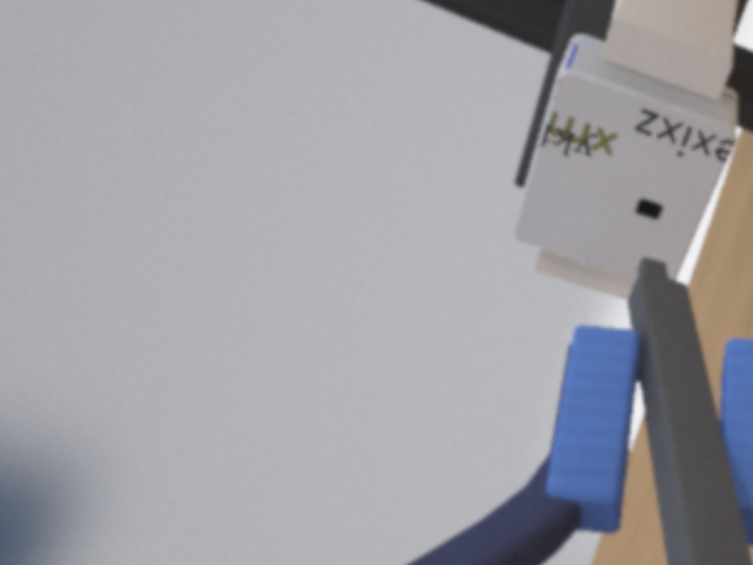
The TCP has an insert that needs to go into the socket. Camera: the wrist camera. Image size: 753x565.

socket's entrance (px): (649, 209)
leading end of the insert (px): (651, 266)
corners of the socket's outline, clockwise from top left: (640, 197), (663, 205), (658, 220), (634, 212)
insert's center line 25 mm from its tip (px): (673, 379)
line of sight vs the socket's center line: 29.0°
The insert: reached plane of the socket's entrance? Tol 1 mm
no
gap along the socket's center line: 30.2 mm
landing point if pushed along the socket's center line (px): (664, 170)
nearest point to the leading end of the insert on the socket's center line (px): (634, 308)
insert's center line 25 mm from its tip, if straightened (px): (636, 373)
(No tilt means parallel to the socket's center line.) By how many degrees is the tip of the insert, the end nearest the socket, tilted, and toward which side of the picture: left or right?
10.8° to the left
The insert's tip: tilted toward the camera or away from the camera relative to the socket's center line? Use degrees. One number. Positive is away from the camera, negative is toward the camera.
-1.3
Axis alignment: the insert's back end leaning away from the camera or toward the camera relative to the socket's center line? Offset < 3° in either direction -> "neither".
neither
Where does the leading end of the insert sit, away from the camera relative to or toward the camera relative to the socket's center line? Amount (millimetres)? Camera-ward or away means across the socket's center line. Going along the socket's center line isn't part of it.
toward, 7.7 mm
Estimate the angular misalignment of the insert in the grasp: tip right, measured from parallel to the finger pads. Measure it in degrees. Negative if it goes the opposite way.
-10.8
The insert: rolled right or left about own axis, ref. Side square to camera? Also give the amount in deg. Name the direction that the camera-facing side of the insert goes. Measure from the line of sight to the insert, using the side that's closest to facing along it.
Hard to tell from this view: probably between 17.0° right and 47.0° right. A closer look or another angle would help.
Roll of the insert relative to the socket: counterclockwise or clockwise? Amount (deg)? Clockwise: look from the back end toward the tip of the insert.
Unclear from this view: probably between 22.0° clockwise and 8.0° counterclockwise. I'd look again from closer, or from another side.
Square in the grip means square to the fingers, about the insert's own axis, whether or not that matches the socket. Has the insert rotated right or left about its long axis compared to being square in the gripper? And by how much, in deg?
Can't tell exactly from this view: probably between 3.0° left and 27.0° right. A closer look or another angle would help.
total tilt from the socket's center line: 10.9°
